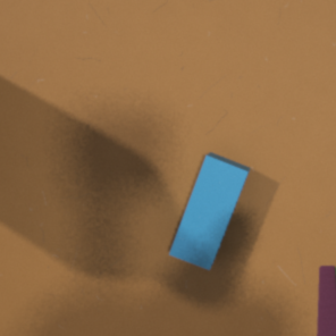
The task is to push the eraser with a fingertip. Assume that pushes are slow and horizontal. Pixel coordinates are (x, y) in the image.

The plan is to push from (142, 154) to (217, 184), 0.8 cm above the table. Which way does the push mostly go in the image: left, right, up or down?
right

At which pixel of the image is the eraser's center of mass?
(210, 210)

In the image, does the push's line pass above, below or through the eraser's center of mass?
Above it

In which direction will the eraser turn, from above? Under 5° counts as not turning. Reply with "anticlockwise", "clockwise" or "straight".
clockwise
